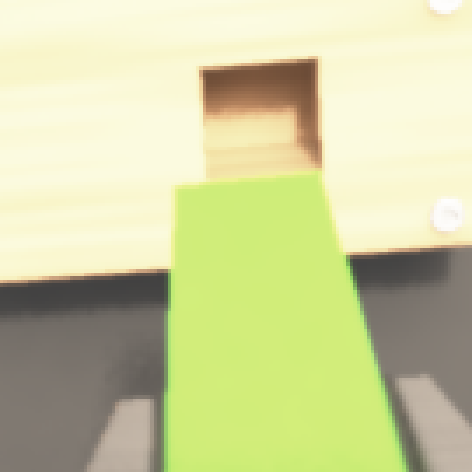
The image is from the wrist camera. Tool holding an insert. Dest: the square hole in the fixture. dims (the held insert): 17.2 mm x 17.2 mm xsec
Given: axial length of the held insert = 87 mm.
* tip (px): [251, 249]
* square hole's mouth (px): [261, 122]
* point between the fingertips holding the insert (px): [277, 466]
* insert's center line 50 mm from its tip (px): [270, 409]
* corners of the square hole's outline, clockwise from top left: [199, 70], [317, 59], [322, 174], [207, 184]
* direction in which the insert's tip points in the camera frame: [0.07, -0.43, 0.90]
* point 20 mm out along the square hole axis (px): [267, 155]
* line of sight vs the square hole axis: 13 degrees
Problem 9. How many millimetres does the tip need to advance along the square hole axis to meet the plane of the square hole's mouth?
Can't tell exactly from nearly end-on: probably 38 to 66 mm. A side view would settle it.
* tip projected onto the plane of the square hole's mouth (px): [237, 126]
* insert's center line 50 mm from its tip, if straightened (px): [270, 409]
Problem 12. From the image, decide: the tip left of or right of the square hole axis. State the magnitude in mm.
left, 3.7 mm
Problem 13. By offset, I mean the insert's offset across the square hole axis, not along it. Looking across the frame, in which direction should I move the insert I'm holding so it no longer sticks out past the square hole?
To the right.
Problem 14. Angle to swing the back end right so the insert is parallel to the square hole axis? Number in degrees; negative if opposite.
0
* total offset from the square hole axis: 3.7 mm
